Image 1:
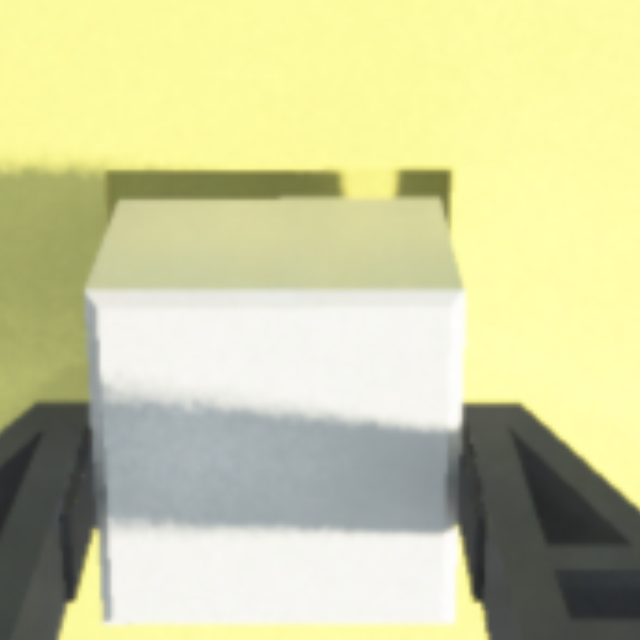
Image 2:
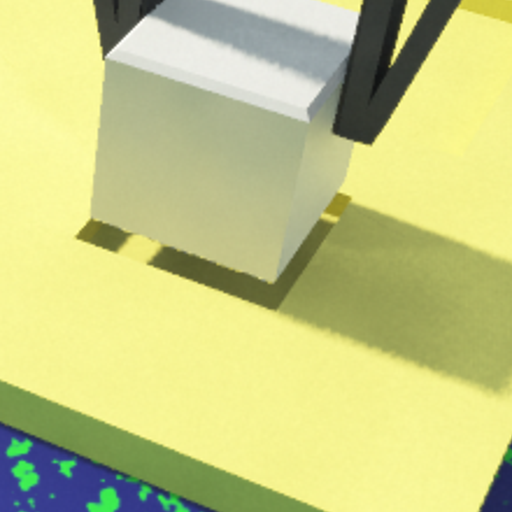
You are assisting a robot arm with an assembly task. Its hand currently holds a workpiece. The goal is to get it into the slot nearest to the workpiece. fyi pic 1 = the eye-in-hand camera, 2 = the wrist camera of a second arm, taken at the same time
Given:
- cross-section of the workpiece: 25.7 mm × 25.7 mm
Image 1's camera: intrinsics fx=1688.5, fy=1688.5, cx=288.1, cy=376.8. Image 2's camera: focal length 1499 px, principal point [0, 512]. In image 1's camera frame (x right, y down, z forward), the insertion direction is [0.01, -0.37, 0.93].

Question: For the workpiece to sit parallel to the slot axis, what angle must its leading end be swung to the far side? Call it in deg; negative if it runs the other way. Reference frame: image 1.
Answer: 0
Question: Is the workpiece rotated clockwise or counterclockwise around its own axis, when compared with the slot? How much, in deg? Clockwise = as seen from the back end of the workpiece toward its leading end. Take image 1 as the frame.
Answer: 0°
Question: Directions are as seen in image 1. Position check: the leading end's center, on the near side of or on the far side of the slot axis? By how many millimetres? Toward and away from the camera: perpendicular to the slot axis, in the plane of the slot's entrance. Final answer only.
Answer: far side, 0.4 mm
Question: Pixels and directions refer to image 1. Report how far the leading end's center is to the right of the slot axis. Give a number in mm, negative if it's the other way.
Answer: 0.1
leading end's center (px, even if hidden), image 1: [280, 345]
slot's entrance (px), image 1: [280, 333]
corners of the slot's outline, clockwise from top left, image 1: [104, 170], [452, 168], [443, 484], [119, 485]
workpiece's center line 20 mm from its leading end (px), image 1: [277, 441]
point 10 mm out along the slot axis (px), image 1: [278, 376]
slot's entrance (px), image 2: [216, 217]
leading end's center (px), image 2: [218, 204]
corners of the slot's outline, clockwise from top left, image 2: [164, 133], [353, 197], [275, 311], [73, 237]
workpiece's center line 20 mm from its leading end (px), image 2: [242, 68]
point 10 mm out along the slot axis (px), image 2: [227, 153]
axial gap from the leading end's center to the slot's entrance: 1.8 mm
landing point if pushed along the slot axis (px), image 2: [216, 215]
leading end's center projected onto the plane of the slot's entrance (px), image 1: [281, 337]
